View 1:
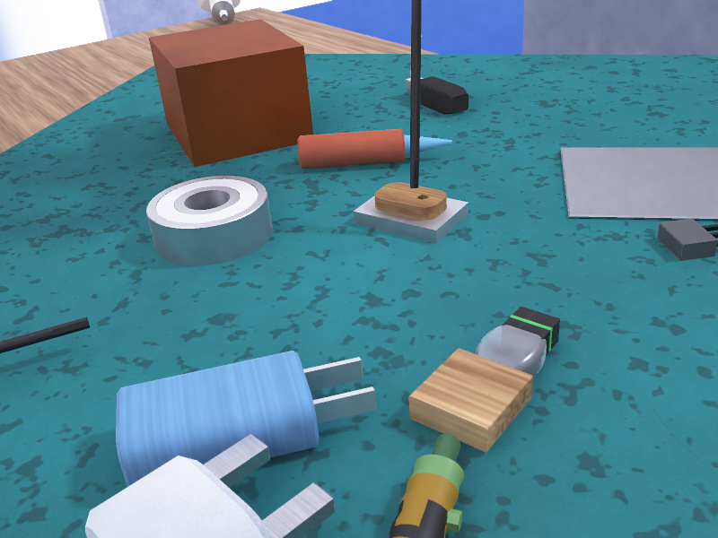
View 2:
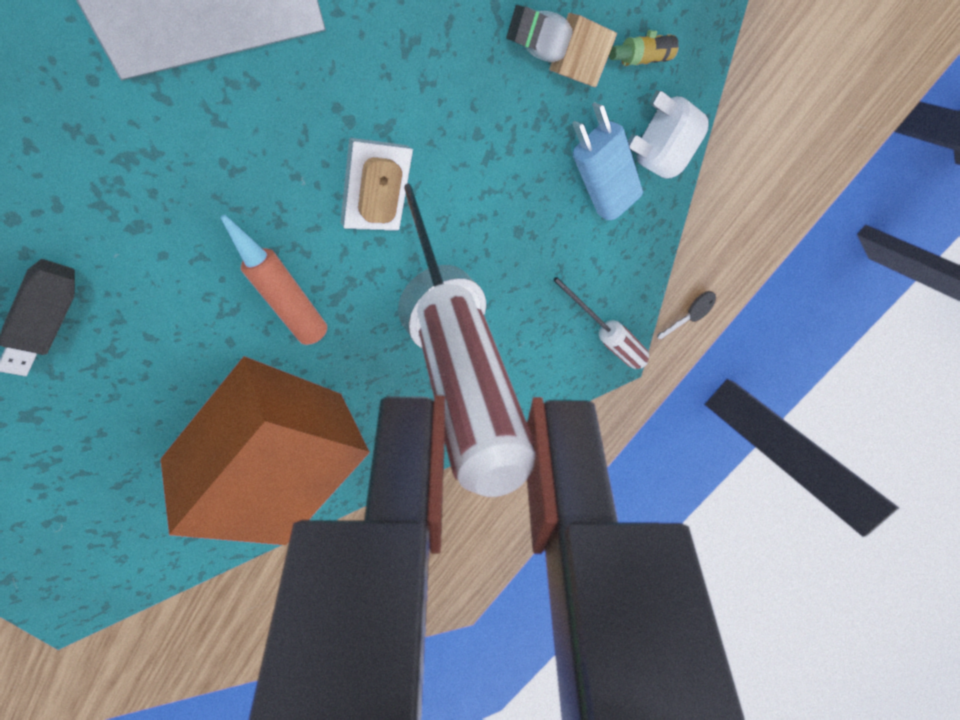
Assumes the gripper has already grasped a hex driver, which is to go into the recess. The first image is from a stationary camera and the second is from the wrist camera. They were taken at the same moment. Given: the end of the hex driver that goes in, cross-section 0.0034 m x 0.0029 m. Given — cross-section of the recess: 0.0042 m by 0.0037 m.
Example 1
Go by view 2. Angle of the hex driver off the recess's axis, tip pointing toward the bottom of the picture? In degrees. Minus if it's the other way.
-1.0
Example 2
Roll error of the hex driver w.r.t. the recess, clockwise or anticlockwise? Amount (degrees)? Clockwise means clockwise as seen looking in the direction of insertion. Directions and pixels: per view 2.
Hard to tell from this view: probably between 11.0° clockwise and 19.0° anticlockwise. I'd look again from closer, or from another side.
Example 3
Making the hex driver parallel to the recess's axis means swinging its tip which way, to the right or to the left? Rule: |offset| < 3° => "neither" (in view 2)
Left
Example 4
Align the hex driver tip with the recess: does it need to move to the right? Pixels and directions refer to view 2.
No
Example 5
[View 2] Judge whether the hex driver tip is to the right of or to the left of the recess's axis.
Right
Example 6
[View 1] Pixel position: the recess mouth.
(422, 196)
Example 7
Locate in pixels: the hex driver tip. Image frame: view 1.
(414, 187)
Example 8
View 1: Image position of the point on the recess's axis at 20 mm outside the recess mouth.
(421, 145)
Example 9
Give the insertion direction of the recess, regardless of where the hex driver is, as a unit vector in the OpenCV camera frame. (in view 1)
[0.07, 0.86, 0.51]
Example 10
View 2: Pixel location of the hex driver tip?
(407, 186)
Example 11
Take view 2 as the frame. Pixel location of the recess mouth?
(383, 181)
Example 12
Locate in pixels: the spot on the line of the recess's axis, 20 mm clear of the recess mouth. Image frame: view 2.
(402, 200)
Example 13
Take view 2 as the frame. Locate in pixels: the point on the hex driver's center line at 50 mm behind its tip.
(427, 249)
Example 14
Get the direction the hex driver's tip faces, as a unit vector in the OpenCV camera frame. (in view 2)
[-0.24, -0.67, 0.70]
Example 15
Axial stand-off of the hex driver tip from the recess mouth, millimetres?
7 mm
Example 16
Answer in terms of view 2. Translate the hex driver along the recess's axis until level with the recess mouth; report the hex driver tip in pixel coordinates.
(400, 180)
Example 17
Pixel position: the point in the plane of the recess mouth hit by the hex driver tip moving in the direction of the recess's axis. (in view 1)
(415, 205)
